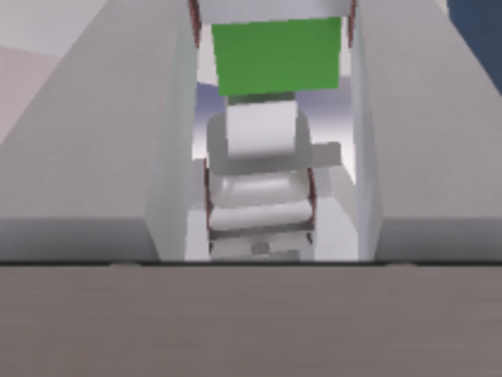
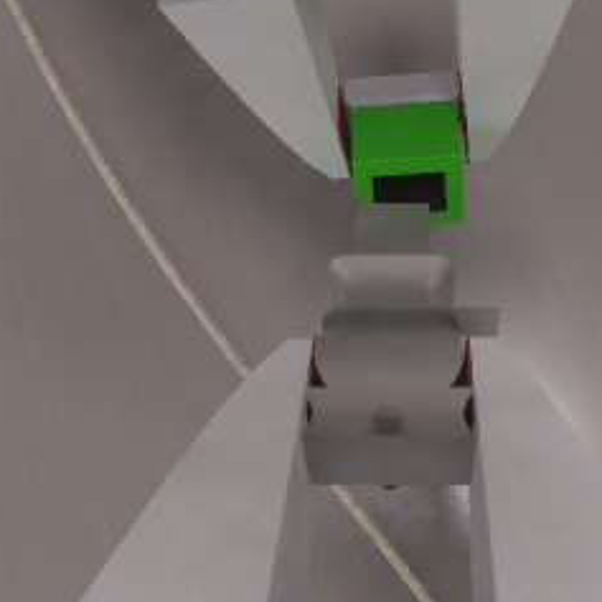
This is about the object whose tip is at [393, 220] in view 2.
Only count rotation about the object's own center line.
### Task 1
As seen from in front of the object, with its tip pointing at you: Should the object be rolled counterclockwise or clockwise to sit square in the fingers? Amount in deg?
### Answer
0.0 degrees

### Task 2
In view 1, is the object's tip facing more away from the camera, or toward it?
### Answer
Toward
